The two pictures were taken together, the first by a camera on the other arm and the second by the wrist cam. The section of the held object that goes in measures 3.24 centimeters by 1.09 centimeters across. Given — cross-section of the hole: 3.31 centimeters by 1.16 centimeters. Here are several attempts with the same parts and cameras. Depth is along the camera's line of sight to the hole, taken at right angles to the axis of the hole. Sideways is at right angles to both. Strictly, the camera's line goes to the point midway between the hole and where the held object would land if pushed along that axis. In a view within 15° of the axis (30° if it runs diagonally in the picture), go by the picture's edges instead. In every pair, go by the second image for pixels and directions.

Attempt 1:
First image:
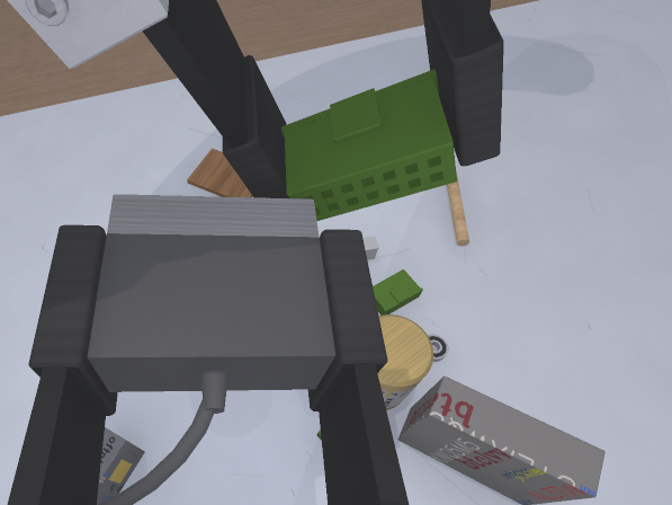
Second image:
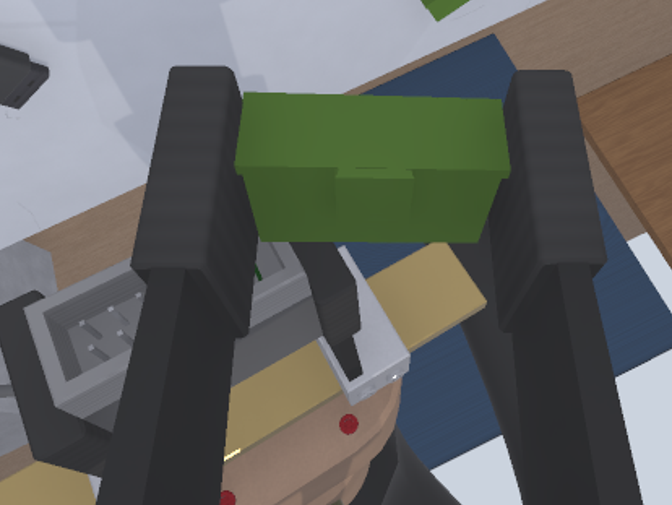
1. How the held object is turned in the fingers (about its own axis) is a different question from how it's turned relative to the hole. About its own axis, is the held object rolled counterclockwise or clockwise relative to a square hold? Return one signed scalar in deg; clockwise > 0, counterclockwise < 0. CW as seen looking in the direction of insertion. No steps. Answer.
0.0
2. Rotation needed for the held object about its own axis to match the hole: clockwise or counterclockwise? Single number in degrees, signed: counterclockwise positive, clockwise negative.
29.7
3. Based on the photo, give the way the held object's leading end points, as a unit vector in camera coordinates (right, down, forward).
[-0.09, 0.54, 0.84]
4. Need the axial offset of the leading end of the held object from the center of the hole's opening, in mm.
5

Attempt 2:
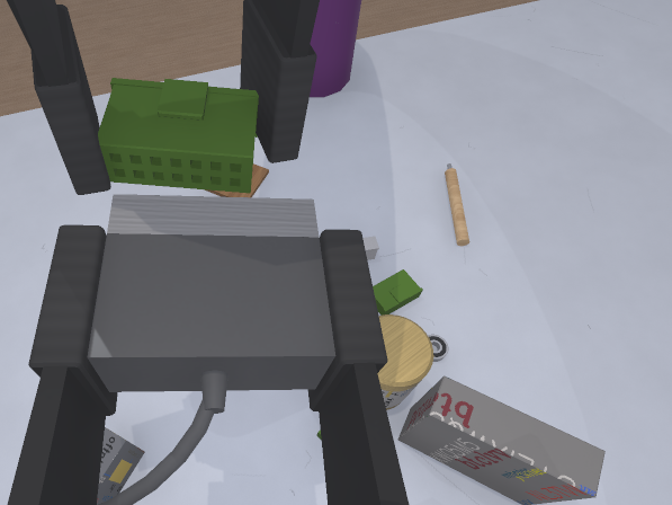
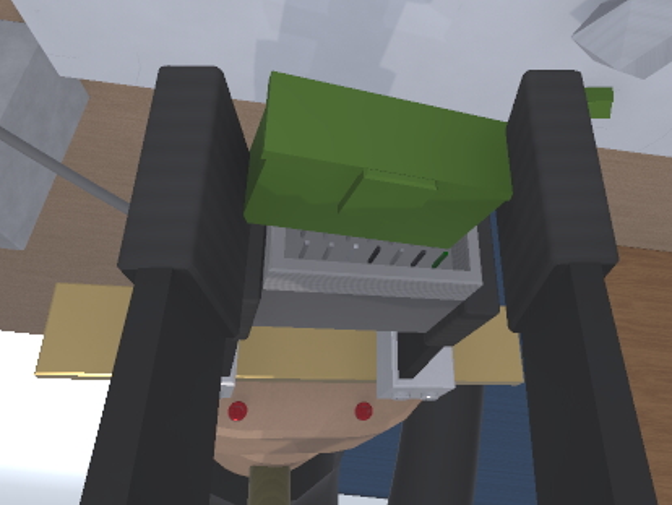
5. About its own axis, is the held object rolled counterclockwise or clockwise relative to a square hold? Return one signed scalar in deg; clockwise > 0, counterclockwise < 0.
0.1
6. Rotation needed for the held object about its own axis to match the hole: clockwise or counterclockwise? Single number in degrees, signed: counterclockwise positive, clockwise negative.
0.7
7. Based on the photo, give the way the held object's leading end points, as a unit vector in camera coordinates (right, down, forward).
[-0.40, 0.46, 0.80]
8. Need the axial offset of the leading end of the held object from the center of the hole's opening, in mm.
13

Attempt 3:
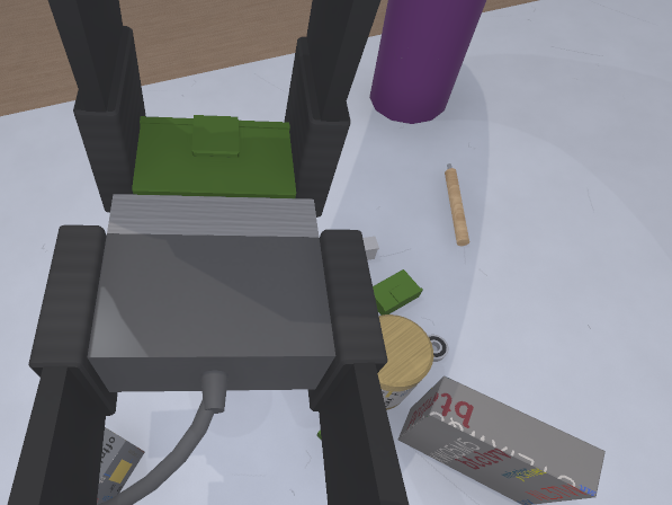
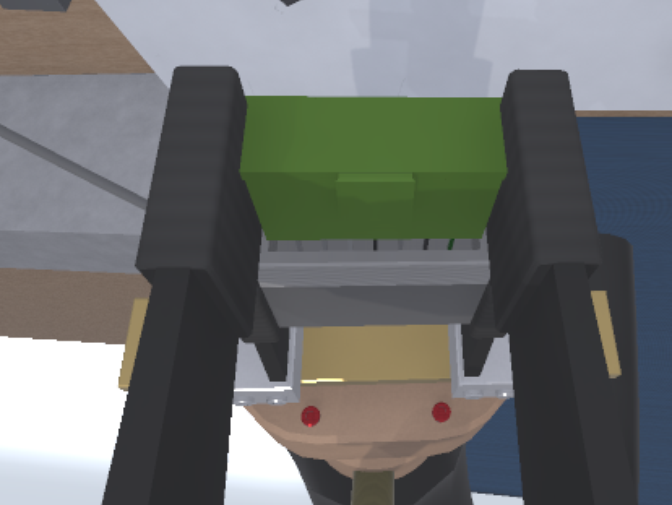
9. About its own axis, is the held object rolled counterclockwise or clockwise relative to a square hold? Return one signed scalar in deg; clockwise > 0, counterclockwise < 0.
0.0
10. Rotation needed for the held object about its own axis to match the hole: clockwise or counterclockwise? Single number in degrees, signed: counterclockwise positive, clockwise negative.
0.0
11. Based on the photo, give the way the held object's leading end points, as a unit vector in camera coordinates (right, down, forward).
[-0.07, 0.50, 0.86]
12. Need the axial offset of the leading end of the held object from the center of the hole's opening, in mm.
3

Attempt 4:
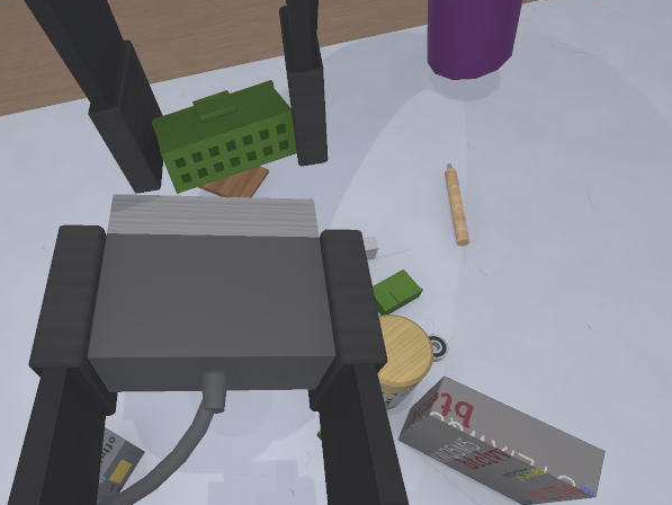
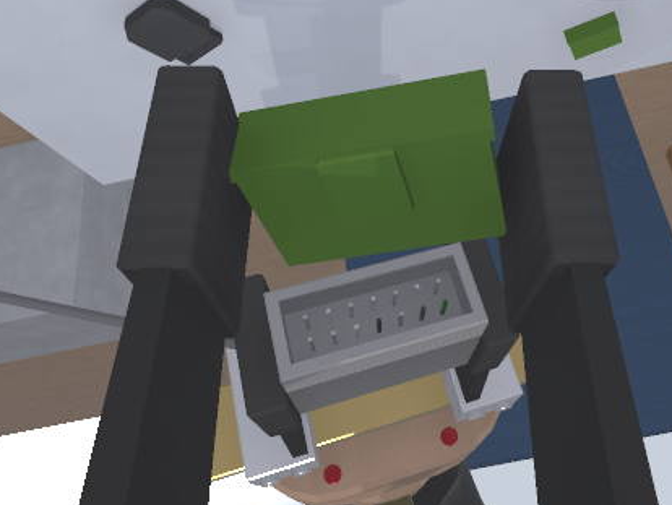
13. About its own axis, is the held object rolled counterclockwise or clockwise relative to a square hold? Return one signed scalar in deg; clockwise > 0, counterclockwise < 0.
1.9
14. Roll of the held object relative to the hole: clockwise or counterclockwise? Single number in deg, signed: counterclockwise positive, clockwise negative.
-14.9
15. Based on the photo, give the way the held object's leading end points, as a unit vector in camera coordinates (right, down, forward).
[0.20, 0.67, 0.71]
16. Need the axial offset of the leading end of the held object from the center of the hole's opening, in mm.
25

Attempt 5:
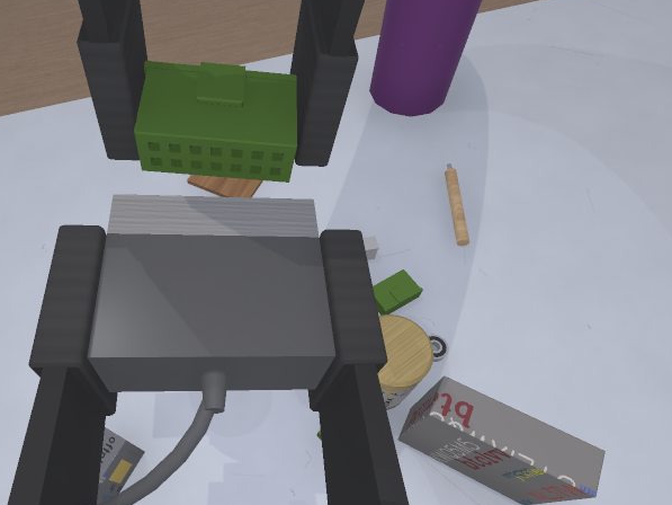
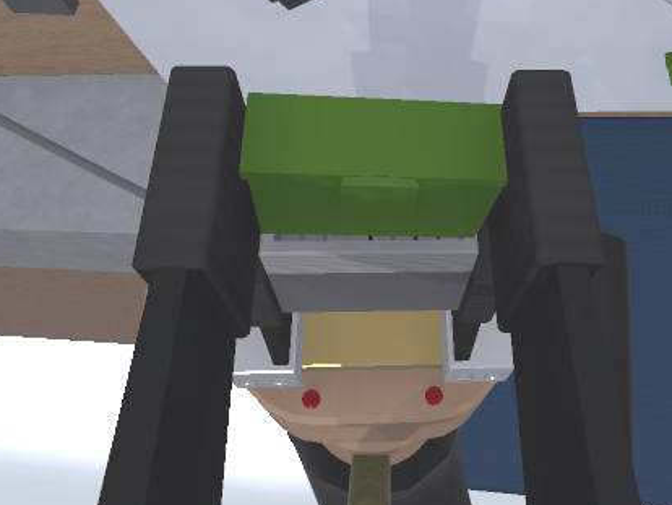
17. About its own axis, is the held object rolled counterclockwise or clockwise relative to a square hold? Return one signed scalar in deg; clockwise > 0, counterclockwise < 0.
0.1
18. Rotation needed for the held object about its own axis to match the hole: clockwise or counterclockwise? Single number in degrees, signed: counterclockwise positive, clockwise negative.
-0.1
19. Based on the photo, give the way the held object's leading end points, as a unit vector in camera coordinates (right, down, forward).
[-0.14, 0.45, 0.88]
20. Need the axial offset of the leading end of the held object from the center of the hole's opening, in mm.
13

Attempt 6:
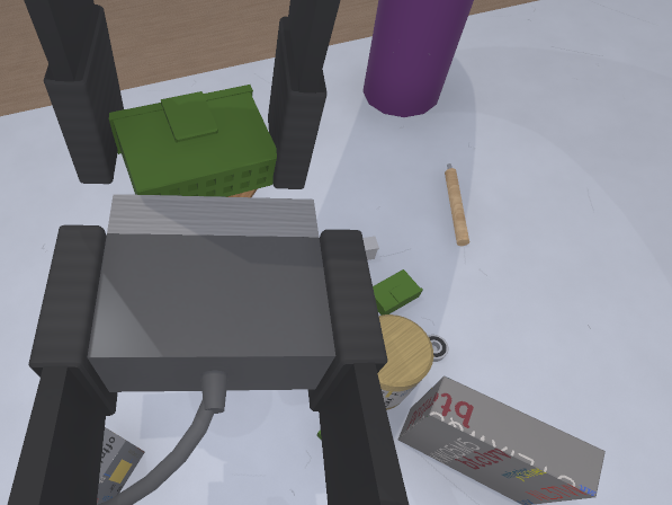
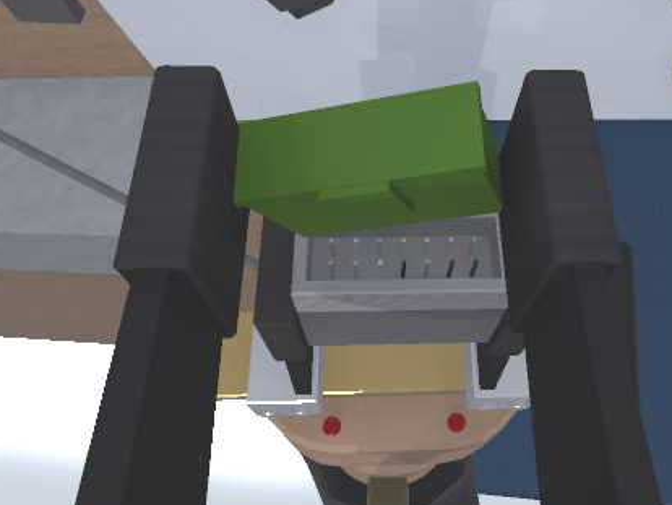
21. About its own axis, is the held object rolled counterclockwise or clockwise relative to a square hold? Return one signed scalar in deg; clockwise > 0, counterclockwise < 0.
-1.7
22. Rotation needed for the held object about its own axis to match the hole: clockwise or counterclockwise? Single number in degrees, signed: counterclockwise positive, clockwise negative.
0.0
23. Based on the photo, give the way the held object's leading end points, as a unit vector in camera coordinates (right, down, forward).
[0.26, 0.32, 0.91]
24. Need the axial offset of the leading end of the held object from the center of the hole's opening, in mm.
13
